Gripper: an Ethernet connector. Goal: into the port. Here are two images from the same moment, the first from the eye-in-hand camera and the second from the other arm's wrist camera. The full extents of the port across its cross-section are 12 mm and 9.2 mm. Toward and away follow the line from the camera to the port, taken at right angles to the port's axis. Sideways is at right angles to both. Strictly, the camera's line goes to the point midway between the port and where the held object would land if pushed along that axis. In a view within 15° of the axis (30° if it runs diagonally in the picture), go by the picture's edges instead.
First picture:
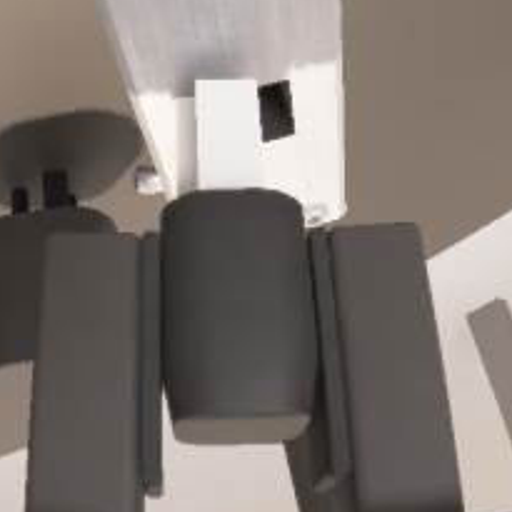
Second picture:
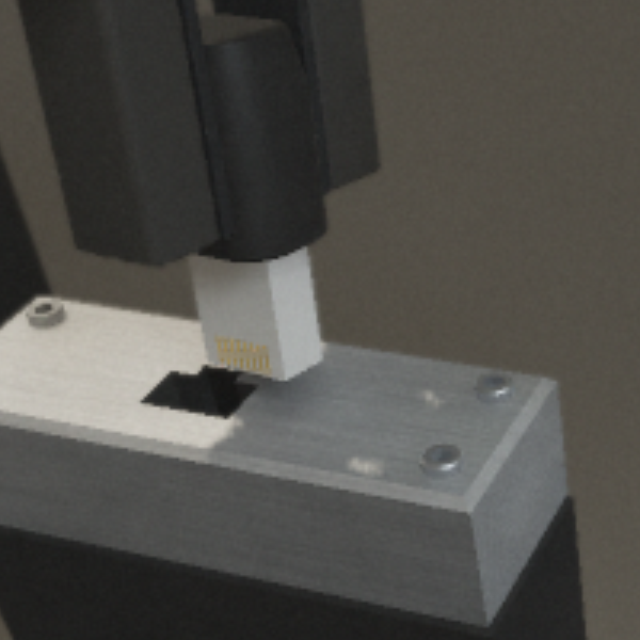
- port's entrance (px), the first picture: (265, 115)
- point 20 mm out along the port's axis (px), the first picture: (307, 257)
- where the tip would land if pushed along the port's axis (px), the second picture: (270, 379)
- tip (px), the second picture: (265, 362)
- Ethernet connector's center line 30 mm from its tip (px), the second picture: (221, 97)
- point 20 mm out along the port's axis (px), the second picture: (152, 238)
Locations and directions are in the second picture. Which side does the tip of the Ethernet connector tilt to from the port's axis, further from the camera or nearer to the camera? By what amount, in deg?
nearer, 7.9°
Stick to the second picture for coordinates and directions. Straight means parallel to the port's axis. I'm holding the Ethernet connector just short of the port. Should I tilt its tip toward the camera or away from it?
Away from the camera.
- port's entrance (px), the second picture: (198, 394)
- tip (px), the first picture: (223, 108)
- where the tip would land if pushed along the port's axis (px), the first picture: (219, 92)
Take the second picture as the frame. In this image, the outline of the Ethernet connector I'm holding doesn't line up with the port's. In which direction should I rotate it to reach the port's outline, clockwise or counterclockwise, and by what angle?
Counterclockwise, 9.3°.
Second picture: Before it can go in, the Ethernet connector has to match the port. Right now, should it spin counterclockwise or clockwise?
counterclockwise
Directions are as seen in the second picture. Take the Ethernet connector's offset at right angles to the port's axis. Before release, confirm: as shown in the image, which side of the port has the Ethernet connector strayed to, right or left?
Right
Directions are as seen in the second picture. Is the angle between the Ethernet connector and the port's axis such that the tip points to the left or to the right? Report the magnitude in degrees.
left, 4.7°
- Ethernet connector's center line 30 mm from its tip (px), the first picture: (236, 362)
